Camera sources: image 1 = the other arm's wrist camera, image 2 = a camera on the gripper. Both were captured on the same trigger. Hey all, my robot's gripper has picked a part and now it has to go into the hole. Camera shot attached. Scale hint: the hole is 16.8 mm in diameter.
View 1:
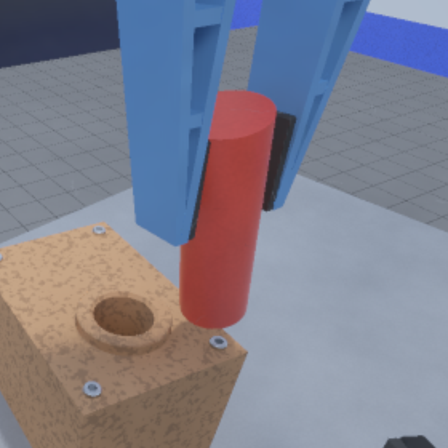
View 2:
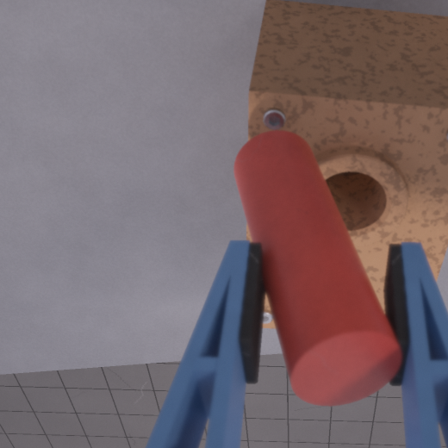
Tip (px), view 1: (212, 304)
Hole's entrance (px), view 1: (123, 312)
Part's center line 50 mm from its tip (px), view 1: (225, 130)
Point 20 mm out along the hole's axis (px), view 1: (134, 252)
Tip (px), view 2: (274, 166)
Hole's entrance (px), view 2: (349, 205)
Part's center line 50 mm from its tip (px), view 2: (340, 352)
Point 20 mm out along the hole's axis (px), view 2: (351, 265)
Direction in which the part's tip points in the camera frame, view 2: [-0.23, -0.69, 0.69]
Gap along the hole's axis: 7 mm
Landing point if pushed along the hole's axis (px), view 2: (276, 147)
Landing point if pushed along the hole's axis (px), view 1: (206, 324)
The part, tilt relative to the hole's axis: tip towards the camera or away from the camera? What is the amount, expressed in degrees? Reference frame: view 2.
Away, 1°
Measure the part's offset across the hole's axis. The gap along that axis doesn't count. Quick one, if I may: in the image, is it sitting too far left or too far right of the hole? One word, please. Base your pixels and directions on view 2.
left
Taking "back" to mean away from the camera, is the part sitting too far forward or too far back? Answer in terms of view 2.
too far forward
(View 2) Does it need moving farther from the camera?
Yes.
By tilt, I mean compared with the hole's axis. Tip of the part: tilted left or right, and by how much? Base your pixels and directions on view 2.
Left by 15°
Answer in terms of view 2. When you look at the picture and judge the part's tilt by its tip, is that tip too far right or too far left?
The tip is too far left.
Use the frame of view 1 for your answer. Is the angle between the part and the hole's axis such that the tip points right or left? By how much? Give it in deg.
Right, 9°
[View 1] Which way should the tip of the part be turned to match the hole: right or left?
Left
